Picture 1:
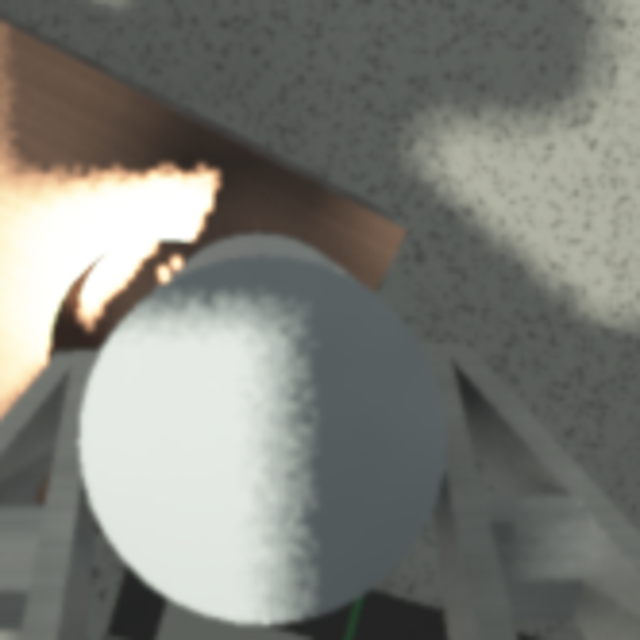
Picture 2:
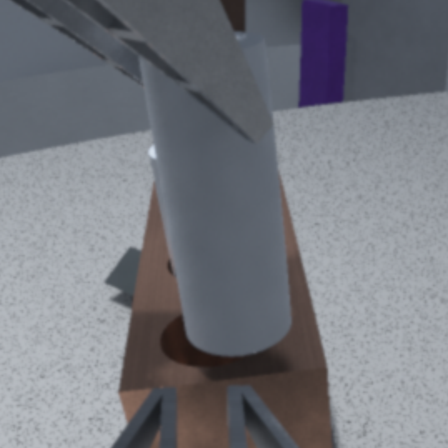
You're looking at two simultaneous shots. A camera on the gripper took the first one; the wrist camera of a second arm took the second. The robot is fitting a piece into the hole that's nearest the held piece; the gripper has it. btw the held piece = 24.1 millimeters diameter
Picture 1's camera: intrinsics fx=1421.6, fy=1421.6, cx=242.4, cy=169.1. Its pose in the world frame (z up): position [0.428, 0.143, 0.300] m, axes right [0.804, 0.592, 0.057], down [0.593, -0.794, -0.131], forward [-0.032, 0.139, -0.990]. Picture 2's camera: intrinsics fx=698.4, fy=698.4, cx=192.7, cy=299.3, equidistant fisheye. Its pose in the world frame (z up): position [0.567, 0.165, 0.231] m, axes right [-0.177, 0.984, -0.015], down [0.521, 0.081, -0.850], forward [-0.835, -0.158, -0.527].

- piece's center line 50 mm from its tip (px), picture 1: (261, 407)
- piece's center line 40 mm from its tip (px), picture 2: (217, 163)

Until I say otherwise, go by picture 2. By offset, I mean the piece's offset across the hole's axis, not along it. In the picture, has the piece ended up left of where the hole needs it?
No

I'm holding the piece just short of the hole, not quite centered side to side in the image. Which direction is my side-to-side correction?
Leftward.
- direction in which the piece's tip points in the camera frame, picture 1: [0.01, 0.02, 1.00]
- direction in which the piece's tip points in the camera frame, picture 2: [0.14, 0.85, 0.51]
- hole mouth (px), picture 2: (213, 333)
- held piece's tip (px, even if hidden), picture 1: (258, 342)
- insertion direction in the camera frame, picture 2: [0.16, 0.84, 0.52]
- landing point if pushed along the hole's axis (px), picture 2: (242, 351)
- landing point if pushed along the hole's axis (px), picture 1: (258, 335)
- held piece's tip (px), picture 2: (239, 327)
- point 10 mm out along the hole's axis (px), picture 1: (156, 363)

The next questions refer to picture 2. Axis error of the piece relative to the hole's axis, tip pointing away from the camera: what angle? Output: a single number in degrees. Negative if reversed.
-0.3

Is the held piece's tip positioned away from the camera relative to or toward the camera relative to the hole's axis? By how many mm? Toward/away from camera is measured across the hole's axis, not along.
toward, 9.5 mm
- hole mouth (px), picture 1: (162, 352)
